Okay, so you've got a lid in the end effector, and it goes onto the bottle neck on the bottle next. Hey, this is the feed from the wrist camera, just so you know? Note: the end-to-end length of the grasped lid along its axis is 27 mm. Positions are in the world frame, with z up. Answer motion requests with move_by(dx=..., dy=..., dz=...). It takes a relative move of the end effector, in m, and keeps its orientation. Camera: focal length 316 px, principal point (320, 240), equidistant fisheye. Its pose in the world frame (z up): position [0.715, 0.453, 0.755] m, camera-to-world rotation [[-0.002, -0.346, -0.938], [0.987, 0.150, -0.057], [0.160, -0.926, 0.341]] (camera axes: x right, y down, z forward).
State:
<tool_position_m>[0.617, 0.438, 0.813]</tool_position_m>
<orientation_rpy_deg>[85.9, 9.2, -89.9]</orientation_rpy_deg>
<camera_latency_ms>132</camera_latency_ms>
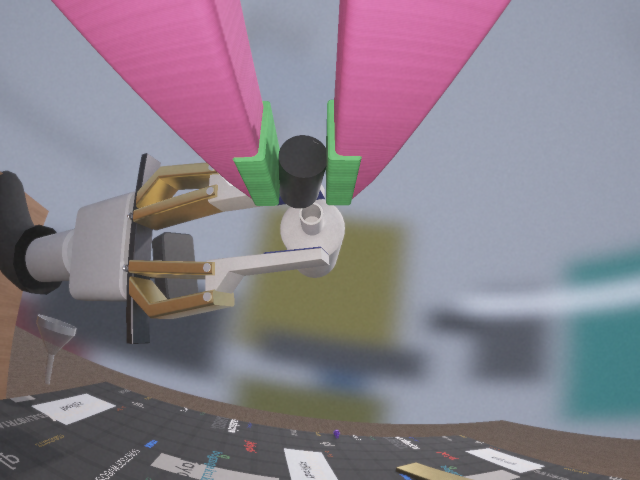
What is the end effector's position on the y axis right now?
0.438 m
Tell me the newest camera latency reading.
132 ms
